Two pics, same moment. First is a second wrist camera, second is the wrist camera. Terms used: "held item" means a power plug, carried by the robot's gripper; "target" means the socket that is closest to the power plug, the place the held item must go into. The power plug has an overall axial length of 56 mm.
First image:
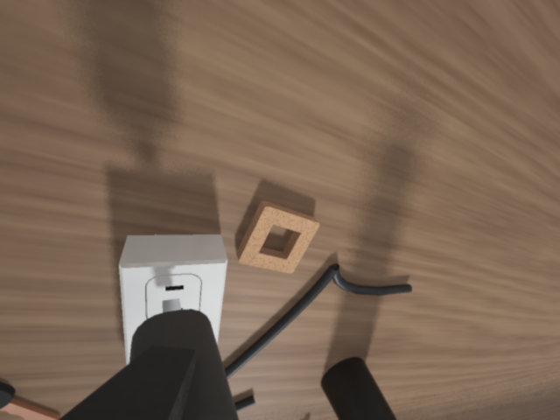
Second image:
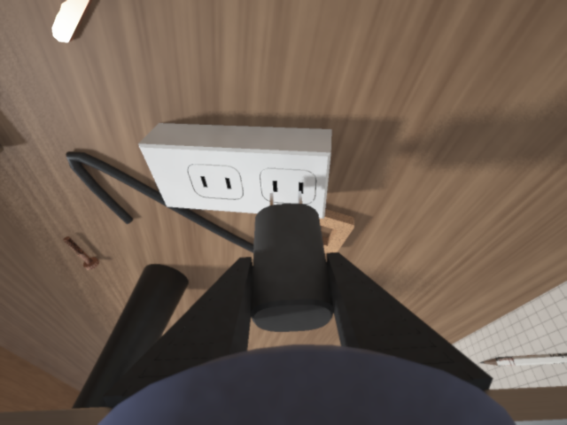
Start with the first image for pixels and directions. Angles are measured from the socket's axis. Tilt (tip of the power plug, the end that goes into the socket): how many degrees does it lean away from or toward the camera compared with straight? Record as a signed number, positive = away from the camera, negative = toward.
10°
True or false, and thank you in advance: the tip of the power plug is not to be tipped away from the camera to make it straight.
True
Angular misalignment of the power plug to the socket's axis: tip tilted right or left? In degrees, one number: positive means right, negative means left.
-4
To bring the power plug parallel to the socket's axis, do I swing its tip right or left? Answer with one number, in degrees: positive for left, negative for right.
-4
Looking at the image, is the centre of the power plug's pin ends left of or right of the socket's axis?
left
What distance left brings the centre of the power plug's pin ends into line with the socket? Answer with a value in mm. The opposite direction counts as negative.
-1.2
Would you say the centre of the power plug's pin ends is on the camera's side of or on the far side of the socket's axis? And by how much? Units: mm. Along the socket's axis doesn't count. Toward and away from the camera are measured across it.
camera's side, 0.1 mm
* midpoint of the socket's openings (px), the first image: (174, 299)
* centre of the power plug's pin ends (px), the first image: (170, 314)
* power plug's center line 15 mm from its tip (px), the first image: (173, 340)
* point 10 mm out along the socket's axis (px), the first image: (173, 317)
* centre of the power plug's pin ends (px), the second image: (285, 196)
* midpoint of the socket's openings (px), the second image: (287, 187)
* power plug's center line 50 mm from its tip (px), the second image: (291, 300)
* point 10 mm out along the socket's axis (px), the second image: (285, 200)
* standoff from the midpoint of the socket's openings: 8.1 mm
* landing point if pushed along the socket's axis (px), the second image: (288, 185)
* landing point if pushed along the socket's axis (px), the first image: (171, 299)
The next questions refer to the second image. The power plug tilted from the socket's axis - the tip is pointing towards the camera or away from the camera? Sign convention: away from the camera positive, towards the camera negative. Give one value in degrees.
-2
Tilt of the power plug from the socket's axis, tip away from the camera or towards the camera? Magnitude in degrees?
towards, 2°
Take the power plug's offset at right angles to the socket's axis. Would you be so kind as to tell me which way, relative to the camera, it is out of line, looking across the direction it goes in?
Toward the camera
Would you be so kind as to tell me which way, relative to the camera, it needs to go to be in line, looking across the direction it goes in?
Away from the camera
